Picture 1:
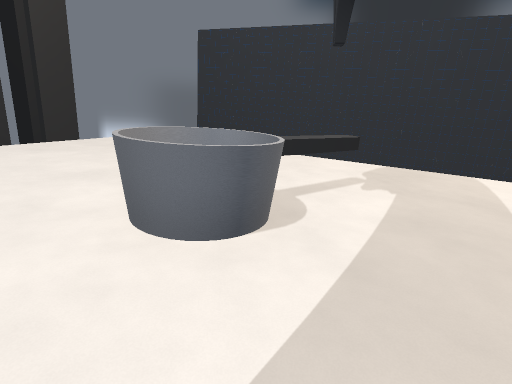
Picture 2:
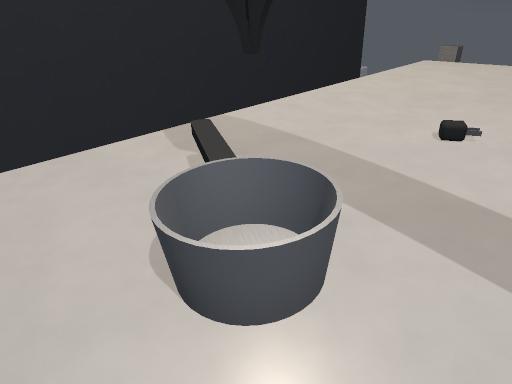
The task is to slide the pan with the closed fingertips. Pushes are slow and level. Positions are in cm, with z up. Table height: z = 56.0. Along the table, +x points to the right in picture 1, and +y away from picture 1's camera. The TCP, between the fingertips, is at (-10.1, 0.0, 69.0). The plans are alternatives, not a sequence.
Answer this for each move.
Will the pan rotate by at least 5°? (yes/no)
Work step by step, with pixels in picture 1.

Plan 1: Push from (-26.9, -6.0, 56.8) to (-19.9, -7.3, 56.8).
Center of mass: (213, 180)
Path: (91, 207) to (191, 221)
Looking along the push, its line passes 4.7 cm right of the center of mass.
Pushing on the right turns it counterclockwise.
Answer: yes

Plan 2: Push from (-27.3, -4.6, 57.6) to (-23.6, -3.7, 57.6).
Center of mass: (213, 180)
Path: (96, 191) to (151, 190)
Looking along the push, its line passes 0.1 cm left of the center of mass.
That leaves almost no lever to turn it.
Answer: no
